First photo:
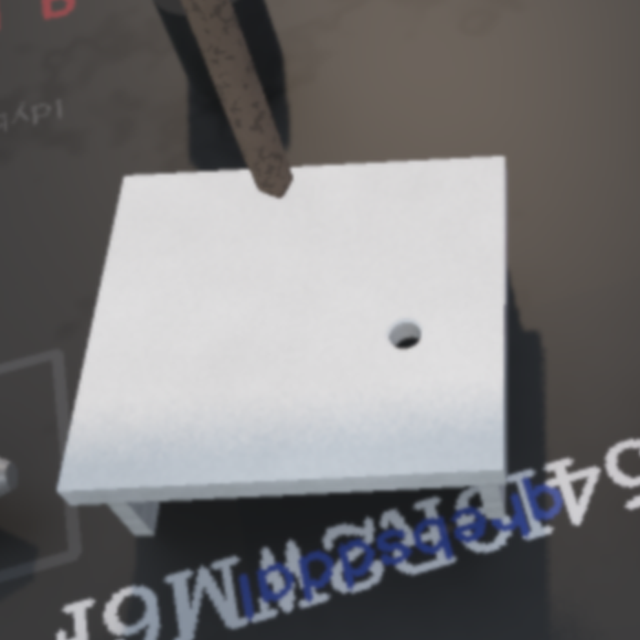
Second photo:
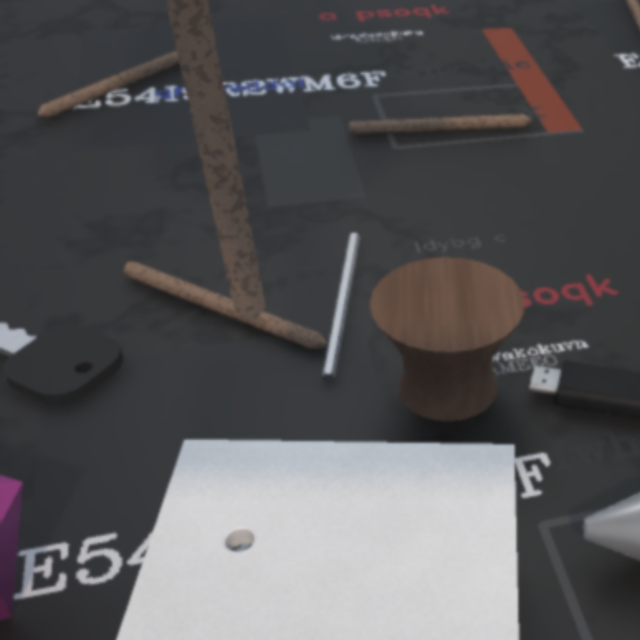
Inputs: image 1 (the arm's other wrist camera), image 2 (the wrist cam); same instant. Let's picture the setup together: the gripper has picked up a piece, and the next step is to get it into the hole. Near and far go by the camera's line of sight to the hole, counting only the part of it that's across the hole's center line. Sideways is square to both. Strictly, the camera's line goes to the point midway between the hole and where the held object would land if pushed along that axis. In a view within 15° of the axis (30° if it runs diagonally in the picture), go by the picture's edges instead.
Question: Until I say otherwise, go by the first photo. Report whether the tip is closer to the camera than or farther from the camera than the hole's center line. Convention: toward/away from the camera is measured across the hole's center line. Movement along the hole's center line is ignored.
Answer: Closer

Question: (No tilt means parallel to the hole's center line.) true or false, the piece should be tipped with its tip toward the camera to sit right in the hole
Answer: false

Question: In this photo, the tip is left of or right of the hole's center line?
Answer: Left

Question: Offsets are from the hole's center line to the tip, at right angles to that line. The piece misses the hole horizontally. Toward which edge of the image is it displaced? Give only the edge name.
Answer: left

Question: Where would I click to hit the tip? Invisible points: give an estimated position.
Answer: (280, 195)

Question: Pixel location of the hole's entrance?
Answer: (404, 334)

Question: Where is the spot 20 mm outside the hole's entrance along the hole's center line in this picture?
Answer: (380, 256)

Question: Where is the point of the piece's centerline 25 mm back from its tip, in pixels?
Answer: (217, 31)

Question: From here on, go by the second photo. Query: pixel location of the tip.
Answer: (252, 320)

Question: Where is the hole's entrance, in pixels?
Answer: (239, 538)

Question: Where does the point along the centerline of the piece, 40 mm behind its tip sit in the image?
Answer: (200, 66)

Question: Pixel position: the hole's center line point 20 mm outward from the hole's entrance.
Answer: (219, 462)

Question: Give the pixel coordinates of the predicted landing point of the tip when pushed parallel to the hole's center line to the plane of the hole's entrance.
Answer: (288, 504)

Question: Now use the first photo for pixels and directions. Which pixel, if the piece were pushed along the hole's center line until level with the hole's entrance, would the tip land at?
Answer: (354, 380)
